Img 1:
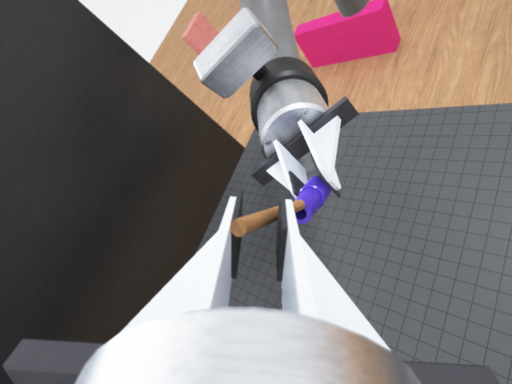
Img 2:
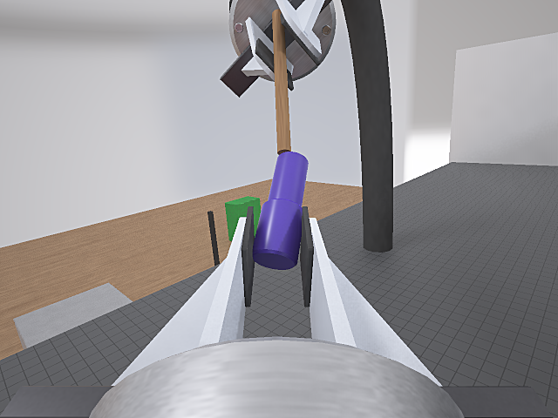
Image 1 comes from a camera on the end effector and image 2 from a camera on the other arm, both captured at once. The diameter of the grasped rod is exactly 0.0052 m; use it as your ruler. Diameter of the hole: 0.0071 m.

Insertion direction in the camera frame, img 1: [0.42, -0.34, 0.84]
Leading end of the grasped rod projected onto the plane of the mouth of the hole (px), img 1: (300, 204)
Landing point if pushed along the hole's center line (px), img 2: (283, 154)
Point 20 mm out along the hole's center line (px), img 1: (286, 231)
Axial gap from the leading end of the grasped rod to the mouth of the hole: 0.9 mm
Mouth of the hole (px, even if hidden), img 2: (292, 162)
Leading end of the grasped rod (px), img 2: (284, 152)
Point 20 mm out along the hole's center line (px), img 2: (299, 124)
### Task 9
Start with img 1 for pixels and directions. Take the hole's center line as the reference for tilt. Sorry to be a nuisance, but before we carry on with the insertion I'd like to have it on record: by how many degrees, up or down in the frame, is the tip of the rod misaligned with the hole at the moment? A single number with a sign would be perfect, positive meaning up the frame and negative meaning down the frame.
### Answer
-17°
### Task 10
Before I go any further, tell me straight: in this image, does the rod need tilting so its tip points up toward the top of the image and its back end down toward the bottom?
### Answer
Yes
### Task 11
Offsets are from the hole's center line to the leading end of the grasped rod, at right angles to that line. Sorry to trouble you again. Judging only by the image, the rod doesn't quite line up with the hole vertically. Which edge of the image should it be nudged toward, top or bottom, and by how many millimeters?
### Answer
Bottom, 5.0 mm
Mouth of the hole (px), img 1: (299, 213)
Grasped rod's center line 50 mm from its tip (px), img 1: (262, 218)
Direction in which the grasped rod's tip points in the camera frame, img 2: [0.04, 0.95, -0.32]
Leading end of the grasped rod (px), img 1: (299, 204)
